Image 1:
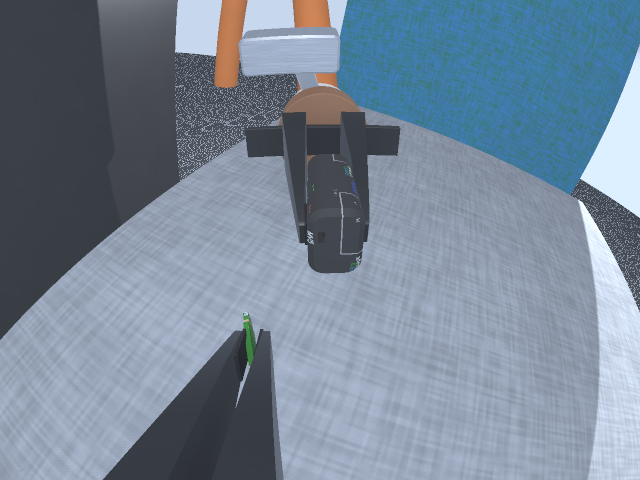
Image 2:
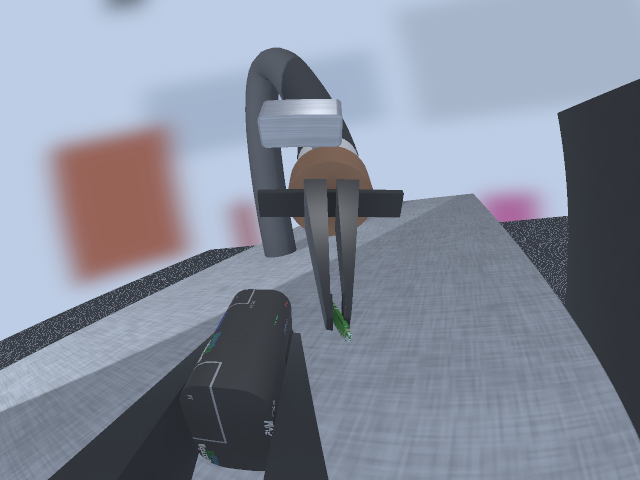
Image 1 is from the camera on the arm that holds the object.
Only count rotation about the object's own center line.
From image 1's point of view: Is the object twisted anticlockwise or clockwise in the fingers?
anticlockwise
